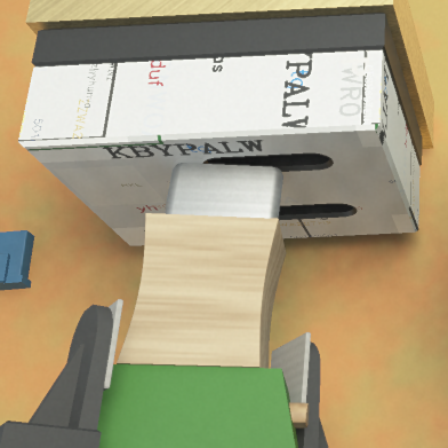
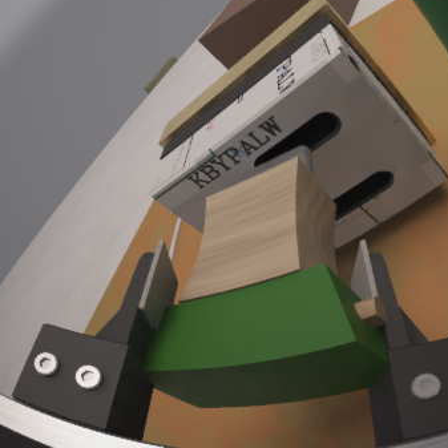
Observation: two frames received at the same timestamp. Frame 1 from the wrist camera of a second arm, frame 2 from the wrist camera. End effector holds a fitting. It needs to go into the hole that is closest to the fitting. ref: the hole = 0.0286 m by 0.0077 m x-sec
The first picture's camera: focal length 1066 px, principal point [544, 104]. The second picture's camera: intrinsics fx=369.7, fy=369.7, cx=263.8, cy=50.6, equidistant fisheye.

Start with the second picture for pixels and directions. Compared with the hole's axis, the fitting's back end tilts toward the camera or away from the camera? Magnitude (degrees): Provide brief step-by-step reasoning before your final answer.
If it were straight, the fitting would be seen about 39° from end-on
It's seen about 39° from end-on
Its back end leans 39 - 39 = 0°
So: 0°
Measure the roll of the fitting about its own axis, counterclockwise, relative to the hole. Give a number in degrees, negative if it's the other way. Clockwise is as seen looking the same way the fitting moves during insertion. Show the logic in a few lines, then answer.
Across its leading end, its midline runs from [241, 180] to [307, 148]
Matched to the hole, that would run from [245, 183] to [304, 144]
So it's rolled about 9° clockwise
So: -9
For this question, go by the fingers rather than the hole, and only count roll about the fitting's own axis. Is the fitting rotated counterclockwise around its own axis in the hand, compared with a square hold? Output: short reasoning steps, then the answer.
Across its leading end, its midline runs from [241, 180] to [307, 148]
Square in the fingers, that would run from [234, 164] to [313, 165]
So it's rolled about 32° counterclockwise
So: Yes
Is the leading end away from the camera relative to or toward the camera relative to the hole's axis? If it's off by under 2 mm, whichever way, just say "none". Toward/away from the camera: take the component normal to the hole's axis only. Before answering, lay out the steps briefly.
The second picture: leading end at [273, 165], hole at [296, 146]
The first picture: leading end at [229, 169], hole at [268, 163]
Let g be the gap along the axis, d the offset away from the second picture's camera, and s the offset to the right in the second picture
s ≈ -7.1 mm
In the second picture it looks 4.9 mm out along the axis: 0.6 g + 0.8 d + 0.04 s = 4.9
In the first picture it looks 1.9 mm out along the axis: 0.91 g + 0.38 d + 0.15 s = 1.9
Solving: g = 0.8 mm, d = 5.9 mm
So: Away
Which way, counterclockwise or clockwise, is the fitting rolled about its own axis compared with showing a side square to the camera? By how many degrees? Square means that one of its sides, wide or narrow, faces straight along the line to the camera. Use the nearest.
Counterclockwise, 36°
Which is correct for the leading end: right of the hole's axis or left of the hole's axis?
Left
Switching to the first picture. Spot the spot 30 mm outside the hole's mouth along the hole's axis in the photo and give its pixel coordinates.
[257, 286]
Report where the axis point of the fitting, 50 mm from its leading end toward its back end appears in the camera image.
[196, 379]
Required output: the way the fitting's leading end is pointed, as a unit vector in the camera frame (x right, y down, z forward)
[-0.01, -0.86, 0.50]
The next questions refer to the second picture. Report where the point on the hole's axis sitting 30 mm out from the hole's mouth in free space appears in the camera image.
[304, 222]
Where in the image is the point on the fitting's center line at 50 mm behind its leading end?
[262, 312]
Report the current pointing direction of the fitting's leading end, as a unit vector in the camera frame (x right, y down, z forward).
[0.06, -0.35, 0.93]
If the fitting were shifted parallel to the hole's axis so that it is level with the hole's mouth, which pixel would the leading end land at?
[273, 164]
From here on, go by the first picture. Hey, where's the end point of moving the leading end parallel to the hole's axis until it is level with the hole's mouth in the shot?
[229, 166]
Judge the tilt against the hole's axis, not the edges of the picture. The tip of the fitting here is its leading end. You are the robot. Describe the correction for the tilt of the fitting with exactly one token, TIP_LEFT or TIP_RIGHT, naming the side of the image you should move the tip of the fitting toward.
TIP_LEFT
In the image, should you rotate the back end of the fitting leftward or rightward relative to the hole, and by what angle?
Rightward, 2°
